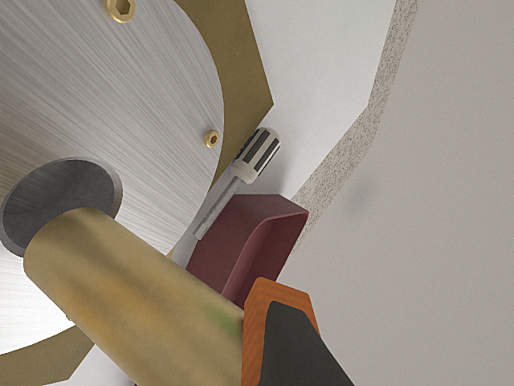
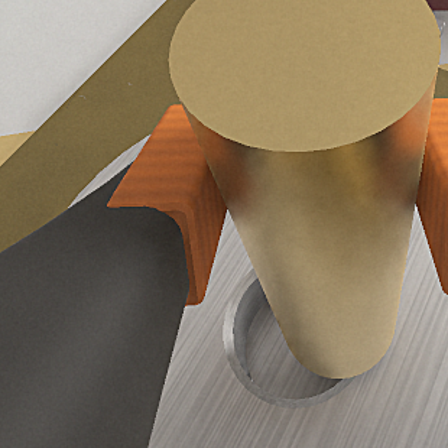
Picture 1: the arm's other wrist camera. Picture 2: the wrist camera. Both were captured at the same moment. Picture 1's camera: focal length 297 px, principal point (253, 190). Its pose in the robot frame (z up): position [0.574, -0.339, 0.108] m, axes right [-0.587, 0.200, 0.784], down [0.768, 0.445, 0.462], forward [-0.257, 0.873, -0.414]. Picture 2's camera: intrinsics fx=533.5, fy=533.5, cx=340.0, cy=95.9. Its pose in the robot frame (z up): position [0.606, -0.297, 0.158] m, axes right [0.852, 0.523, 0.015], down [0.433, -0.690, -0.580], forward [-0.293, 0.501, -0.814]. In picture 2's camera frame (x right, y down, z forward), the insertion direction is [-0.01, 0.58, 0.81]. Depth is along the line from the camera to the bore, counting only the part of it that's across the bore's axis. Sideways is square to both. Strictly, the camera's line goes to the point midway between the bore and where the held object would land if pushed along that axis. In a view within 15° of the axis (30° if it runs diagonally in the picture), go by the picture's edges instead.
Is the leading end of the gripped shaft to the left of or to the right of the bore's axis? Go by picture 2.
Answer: Right

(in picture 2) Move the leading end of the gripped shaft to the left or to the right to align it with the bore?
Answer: Left

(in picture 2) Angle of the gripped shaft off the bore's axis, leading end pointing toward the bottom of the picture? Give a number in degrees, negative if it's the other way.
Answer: 2.9

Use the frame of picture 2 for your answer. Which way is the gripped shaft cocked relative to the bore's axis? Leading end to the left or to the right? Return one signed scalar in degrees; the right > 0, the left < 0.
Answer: 2.8

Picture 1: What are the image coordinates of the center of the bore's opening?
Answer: (69, 209)

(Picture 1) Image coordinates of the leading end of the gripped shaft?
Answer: (72, 246)

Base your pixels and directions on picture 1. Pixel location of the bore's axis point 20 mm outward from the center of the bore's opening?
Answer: (114, 251)

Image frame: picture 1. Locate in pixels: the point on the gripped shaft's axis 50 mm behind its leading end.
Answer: (219, 367)

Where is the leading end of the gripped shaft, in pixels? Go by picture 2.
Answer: (338, 315)

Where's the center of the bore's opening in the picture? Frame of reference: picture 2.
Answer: (298, 322)

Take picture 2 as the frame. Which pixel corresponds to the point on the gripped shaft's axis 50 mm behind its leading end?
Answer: (324, 199)

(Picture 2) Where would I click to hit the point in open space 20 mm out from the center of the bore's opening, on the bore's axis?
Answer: (292, 296)

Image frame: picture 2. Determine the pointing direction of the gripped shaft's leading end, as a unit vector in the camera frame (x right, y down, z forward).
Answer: [0.03, 0.62, 0.78]

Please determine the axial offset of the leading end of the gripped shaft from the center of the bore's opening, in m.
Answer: 0.0047 m

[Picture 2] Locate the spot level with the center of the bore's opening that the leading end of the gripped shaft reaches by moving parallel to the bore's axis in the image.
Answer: (338, 321)

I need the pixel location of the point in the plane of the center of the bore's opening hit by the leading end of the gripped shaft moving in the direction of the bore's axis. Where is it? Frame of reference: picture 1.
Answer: (63, 236)

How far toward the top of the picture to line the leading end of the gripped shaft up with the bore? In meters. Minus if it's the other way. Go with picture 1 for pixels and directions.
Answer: 0.0056

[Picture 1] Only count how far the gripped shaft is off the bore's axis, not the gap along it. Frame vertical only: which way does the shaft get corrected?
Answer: Toward the top
